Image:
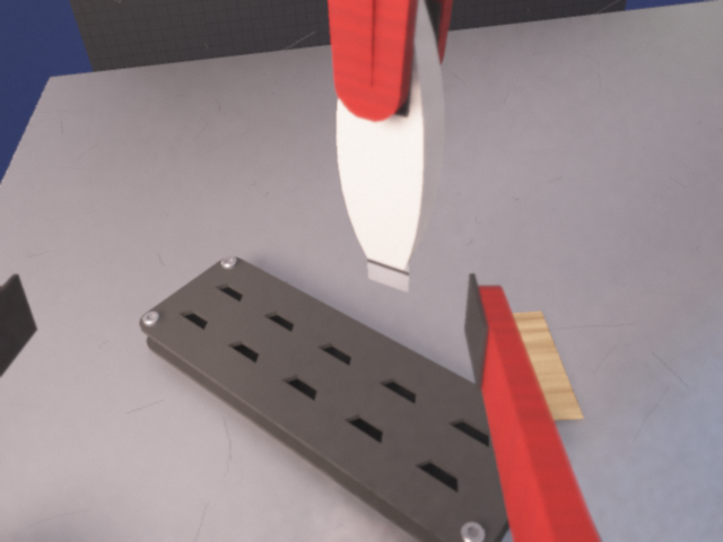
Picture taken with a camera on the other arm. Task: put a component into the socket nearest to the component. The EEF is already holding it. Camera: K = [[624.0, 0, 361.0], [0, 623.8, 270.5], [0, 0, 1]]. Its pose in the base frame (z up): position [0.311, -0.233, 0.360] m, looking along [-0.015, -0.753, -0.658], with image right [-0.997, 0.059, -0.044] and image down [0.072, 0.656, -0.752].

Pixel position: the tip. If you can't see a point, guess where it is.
[390, 281]
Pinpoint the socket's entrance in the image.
[400, 388]
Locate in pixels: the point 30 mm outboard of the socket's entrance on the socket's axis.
[400, 328]
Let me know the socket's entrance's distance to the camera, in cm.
21.9 cm
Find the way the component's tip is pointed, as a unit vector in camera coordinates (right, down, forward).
[0.03, 0.72, 0.70]
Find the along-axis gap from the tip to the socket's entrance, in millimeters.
50.3 mm
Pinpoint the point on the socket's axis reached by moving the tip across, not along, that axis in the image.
[400, 280]
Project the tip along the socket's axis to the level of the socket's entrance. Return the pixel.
[392, 390]
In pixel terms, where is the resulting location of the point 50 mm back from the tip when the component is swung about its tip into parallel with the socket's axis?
[387, 126]
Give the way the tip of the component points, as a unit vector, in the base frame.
[0.01, -0.05, -1.00]
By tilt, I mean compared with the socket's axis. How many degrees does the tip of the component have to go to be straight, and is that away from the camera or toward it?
3°, toward the camera
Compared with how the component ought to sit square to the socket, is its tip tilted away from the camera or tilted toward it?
Away from the camera
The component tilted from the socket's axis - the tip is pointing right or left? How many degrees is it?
Left, 1 degree
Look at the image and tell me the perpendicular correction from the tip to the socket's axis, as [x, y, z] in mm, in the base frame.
[-2.8, -0.3, 0.0]
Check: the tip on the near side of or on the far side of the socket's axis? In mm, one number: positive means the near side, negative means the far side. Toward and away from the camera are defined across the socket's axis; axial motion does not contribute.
0.5
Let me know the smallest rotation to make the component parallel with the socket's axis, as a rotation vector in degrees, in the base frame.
[3, 1, 0]
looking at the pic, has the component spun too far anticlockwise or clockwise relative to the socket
anticlockwise
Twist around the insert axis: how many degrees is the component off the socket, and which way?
10°, counterclockwise
